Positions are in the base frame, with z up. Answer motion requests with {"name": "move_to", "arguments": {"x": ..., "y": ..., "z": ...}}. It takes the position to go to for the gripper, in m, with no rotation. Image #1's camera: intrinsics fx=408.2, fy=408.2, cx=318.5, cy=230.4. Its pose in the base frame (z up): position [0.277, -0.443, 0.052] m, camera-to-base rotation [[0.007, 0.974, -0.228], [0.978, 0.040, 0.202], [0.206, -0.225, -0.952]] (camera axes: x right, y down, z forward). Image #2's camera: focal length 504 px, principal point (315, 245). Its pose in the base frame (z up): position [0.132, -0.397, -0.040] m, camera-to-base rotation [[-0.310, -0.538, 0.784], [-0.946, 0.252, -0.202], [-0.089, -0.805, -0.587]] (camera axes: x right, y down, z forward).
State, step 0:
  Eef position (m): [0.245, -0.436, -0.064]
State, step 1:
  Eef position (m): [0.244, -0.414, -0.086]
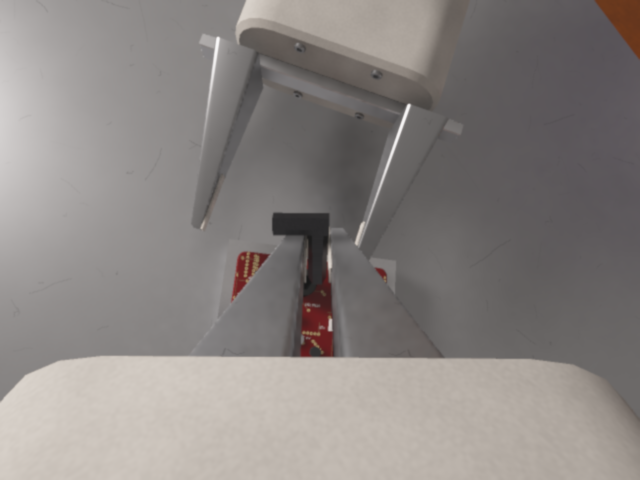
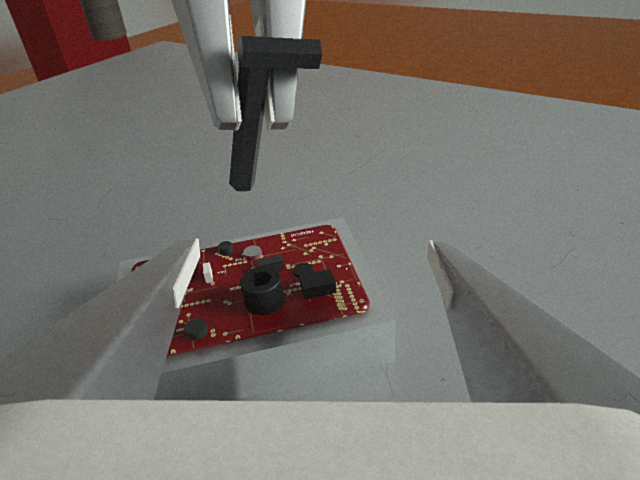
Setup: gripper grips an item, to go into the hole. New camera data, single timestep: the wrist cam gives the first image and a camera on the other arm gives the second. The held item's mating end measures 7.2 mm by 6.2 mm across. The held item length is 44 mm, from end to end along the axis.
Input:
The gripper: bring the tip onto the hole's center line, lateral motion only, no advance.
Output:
{"name": "move_to", "arguments": {"x": 0.242, "y": -0.414, "z": -0.086}}

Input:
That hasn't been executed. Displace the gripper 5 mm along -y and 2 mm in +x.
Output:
{"name": "move_to", "arguments": {"x": 0.246, "y": -0.419, "z": -0.086}}

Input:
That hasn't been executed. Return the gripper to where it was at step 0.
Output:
{"name": "move_to", "arguments": {"x": 0.245, "y": -0.436, "z": -0.064}}
